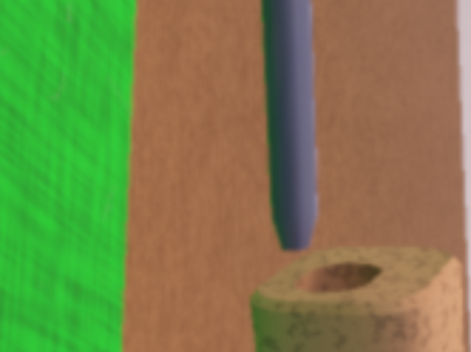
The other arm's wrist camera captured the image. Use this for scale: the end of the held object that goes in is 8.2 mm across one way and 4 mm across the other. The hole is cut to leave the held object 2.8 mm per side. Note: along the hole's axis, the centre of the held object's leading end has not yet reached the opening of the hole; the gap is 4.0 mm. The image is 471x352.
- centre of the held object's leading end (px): [295, 248]
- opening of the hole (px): [339, 277]
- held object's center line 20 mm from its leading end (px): [289, 70]
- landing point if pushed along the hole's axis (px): [299, 281]
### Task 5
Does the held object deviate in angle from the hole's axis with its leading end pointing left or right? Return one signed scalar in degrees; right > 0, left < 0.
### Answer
-3
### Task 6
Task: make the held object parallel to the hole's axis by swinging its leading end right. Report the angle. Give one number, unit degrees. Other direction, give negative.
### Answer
3
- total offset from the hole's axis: 5.0 mm
